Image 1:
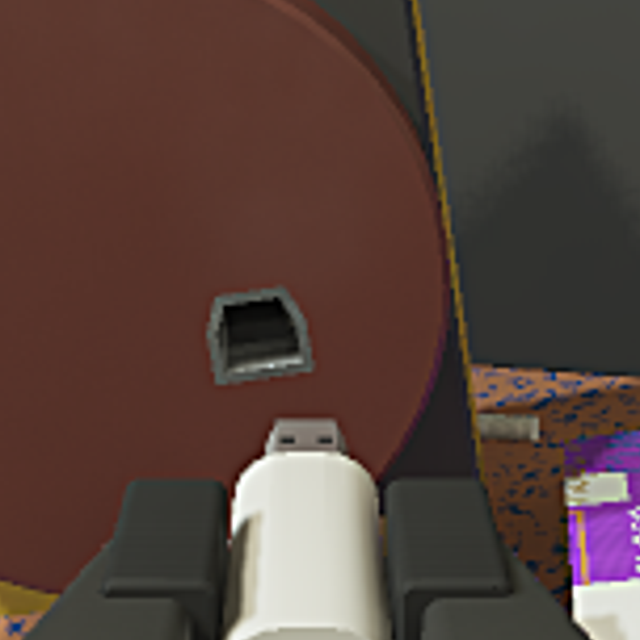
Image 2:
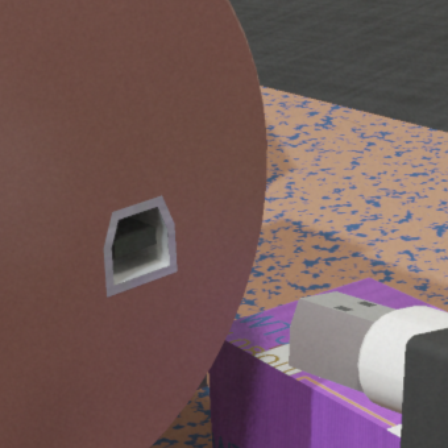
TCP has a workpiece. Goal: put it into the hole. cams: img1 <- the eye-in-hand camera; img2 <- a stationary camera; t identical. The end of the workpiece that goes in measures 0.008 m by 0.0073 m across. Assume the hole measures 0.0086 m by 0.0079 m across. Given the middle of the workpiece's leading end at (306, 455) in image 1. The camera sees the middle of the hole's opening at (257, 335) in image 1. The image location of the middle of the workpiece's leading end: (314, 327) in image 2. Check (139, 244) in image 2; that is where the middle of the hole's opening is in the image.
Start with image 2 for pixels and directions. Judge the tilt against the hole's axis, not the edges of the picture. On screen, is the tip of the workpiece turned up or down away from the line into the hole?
down
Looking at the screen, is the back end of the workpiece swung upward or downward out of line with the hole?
upward
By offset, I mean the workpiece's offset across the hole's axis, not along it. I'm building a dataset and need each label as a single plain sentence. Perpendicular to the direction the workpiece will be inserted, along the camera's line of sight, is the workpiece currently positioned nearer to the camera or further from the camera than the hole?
It is positioned further from the camera.
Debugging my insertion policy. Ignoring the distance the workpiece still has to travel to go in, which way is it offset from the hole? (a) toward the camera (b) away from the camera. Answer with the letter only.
b
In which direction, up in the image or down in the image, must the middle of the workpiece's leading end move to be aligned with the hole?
up
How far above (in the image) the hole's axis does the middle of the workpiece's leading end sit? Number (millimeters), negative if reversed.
-1.4
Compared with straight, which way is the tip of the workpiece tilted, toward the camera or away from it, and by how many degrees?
Away from the camera, 2°
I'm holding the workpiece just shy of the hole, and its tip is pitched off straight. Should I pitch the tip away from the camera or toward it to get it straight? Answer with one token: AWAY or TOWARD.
TOWARD
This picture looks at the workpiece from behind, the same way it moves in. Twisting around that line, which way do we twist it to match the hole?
Counterclockwise.
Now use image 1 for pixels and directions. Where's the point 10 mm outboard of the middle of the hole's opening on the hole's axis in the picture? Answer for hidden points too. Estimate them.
(255, 368)
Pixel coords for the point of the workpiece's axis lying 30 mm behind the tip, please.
(306, 586)
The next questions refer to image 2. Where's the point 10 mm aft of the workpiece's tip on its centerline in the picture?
(384, 349)
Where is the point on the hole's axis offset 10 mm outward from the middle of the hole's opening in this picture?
(196, 266)
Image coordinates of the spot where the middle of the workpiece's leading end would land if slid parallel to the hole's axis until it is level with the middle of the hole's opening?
(170, 269)
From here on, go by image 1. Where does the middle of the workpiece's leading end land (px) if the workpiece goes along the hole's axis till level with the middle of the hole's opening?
(304, 366)
